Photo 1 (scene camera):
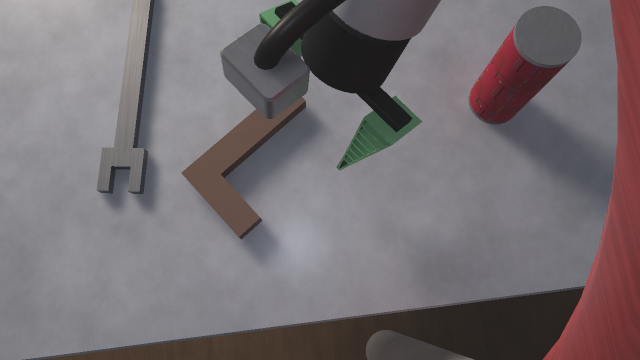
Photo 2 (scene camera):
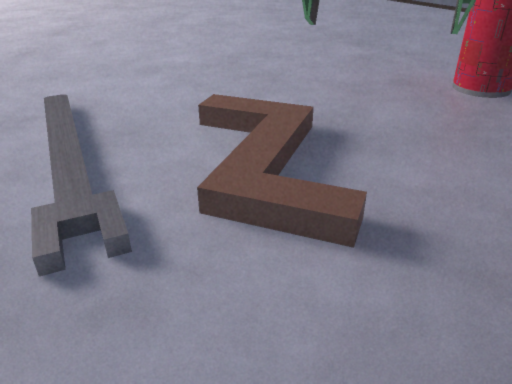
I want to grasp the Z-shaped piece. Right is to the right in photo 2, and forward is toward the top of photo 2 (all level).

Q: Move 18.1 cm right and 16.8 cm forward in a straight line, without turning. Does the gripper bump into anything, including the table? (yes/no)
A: yes
